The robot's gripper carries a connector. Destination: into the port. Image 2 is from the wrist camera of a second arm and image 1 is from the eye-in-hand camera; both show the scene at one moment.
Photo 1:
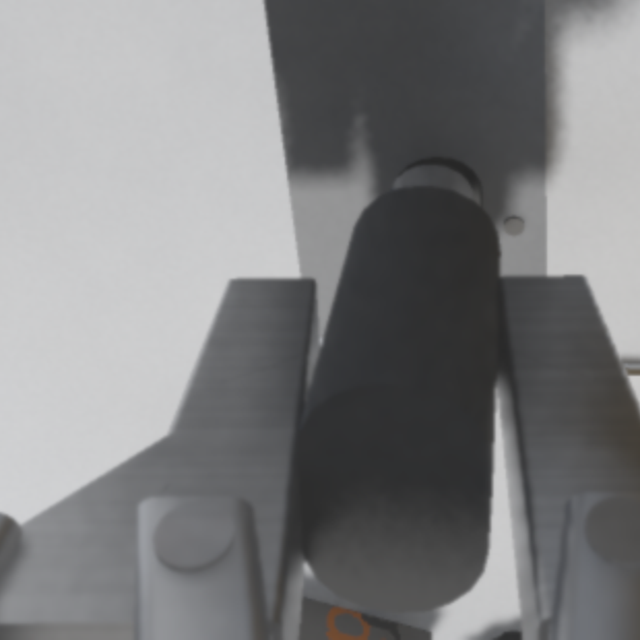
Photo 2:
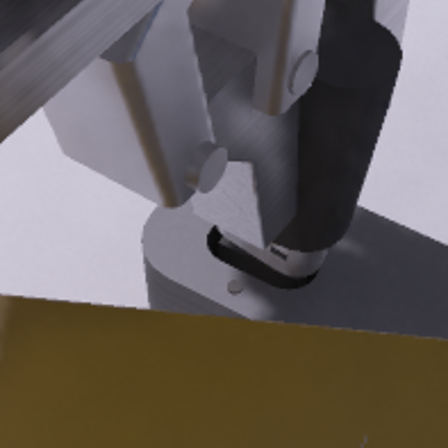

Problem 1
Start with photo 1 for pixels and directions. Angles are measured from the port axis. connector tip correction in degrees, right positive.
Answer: -5
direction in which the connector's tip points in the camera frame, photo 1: [0.09, -0.37, 0.92]
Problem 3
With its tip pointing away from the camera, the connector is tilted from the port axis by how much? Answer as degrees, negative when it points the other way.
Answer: +7
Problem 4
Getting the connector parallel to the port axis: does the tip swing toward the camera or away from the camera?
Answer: toward
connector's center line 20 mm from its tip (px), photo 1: [413, 369]
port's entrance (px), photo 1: [439, 228]
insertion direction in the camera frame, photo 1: [-0.01, -0.47, 0.88]
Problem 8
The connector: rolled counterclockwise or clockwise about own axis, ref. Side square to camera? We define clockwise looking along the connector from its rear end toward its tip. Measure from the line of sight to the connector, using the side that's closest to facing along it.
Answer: counterclockwise
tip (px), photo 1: [432, 239]
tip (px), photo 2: [269, 238]
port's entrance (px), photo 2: [262, 251]
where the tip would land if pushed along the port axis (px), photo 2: [269, 249]
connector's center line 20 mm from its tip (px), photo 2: [296, 129]
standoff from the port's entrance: 2.3 mm
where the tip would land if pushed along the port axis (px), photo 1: [431, 224]
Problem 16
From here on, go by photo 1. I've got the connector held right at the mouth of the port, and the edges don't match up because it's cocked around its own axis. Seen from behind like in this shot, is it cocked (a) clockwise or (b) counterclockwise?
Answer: a
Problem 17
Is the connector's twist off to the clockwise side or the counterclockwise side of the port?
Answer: clockwise
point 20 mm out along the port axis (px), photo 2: [264, 146]
